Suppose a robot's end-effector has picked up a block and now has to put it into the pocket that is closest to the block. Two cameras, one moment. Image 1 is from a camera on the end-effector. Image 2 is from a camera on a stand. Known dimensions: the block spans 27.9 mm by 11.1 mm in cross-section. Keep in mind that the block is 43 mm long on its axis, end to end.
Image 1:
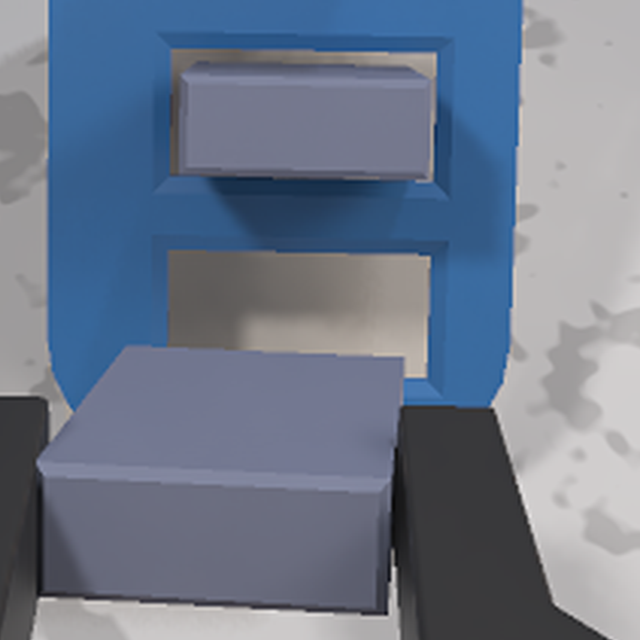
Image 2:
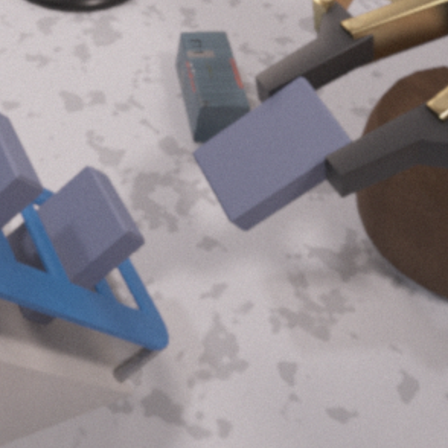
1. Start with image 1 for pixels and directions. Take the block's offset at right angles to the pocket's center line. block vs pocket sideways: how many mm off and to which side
3.8 mm, left

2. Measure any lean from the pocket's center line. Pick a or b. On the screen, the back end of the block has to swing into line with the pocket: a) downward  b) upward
b

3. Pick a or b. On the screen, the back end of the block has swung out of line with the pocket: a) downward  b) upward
a

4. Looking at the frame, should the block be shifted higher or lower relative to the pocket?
Higher

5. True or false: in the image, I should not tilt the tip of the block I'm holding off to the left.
False

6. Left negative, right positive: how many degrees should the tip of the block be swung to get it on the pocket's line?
-5°
